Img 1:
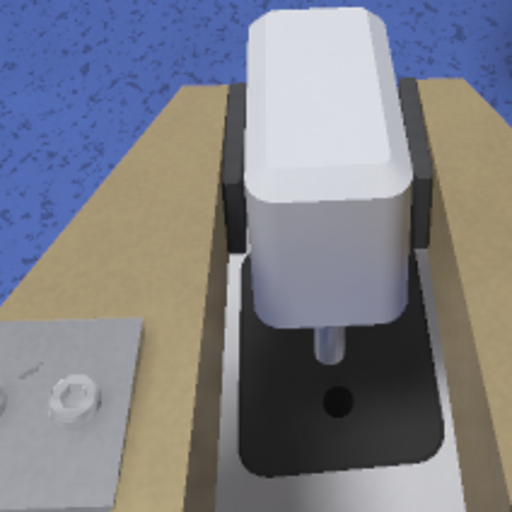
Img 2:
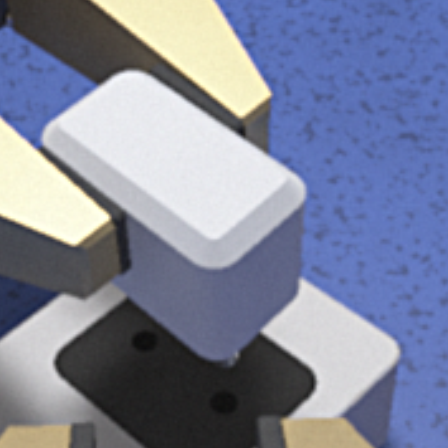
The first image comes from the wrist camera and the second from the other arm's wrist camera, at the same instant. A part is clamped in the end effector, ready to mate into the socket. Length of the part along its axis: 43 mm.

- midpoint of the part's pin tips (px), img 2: (181,322)
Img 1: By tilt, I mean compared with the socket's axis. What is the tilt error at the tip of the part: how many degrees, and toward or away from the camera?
4° toward the camera
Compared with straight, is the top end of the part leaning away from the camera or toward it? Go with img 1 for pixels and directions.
Away
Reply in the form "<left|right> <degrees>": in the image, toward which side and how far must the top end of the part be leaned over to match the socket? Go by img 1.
left 5
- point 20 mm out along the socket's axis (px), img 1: (323,267)
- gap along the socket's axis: 12.9 mm
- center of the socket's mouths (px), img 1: (333,341)
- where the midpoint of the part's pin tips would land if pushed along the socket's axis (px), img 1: (332,342)
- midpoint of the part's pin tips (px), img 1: (325,295)
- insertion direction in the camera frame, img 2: [0.05, 0.72, 0.69]
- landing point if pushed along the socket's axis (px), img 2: (184,370)
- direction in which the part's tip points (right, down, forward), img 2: [0.06, 0.64, 0.76]
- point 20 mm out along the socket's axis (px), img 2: (178,295)
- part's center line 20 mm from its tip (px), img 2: (176,250)
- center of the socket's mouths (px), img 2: (183,370)
